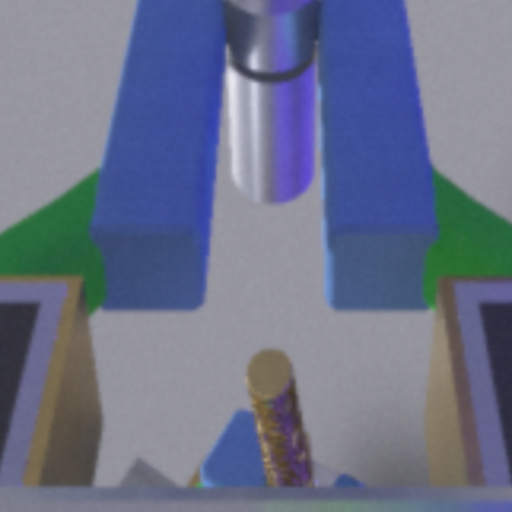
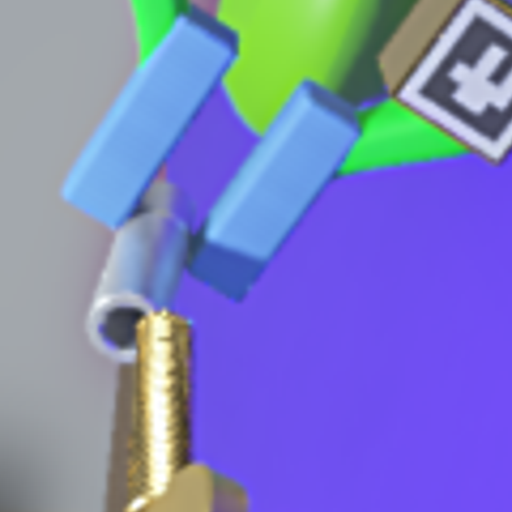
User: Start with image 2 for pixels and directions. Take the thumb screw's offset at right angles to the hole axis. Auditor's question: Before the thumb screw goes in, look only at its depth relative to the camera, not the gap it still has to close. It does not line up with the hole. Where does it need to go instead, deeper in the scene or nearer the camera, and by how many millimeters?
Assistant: Deeper in the scene, 13.4 mm

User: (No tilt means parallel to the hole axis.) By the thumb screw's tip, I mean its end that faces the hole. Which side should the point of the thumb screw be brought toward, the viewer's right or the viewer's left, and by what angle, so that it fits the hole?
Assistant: The viewer's right, 6°

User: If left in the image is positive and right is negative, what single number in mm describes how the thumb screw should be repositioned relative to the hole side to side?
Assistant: +4.1 mm

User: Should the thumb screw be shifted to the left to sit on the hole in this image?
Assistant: Yes

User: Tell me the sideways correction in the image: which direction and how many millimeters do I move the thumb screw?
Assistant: Left, 4.1 mm
